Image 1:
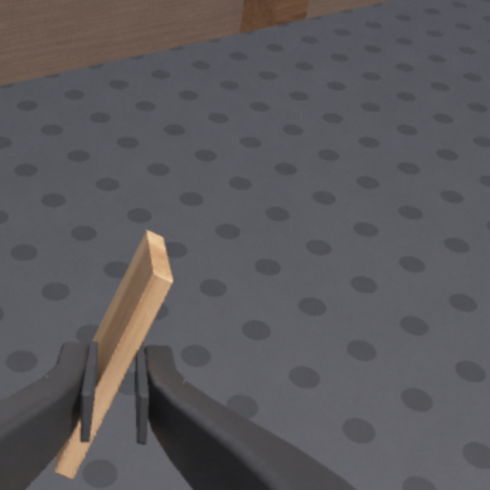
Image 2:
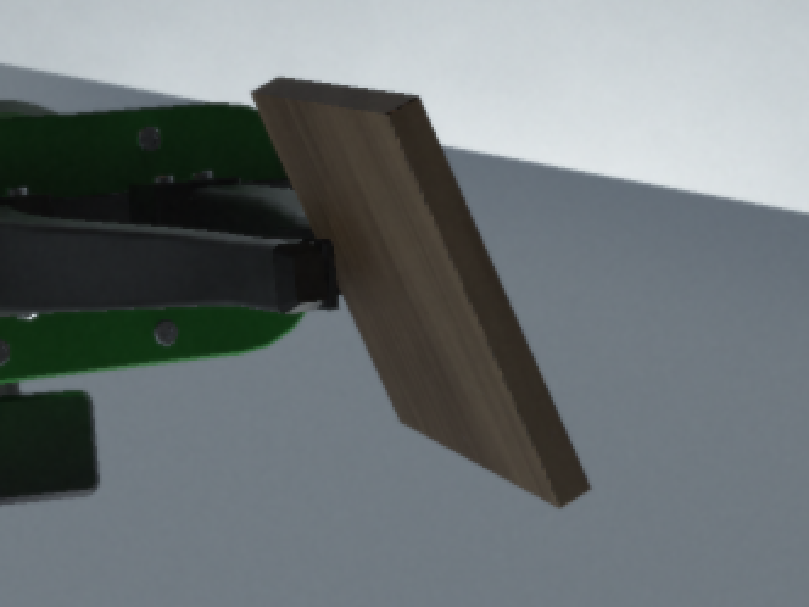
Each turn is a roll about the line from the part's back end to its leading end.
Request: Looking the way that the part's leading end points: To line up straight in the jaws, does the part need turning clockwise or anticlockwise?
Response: anticlockwise
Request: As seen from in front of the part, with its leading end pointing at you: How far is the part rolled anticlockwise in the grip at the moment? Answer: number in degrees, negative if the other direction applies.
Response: 23
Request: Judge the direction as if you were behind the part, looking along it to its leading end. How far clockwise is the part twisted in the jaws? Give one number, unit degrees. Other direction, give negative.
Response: 23
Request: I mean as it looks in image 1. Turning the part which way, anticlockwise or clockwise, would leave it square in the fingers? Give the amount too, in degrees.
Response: anticlockwise, 23°
